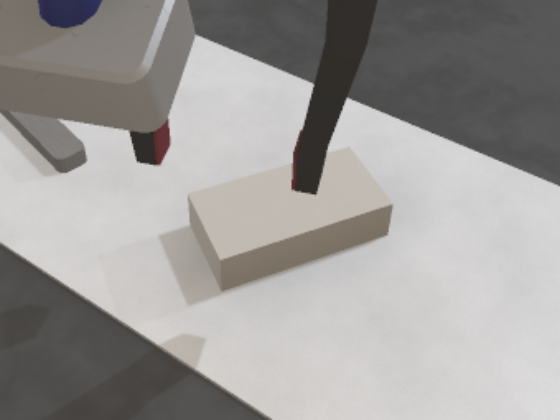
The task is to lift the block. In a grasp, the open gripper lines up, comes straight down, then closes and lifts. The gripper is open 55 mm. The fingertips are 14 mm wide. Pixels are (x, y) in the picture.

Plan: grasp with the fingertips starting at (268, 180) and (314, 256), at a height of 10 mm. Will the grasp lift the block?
Yes
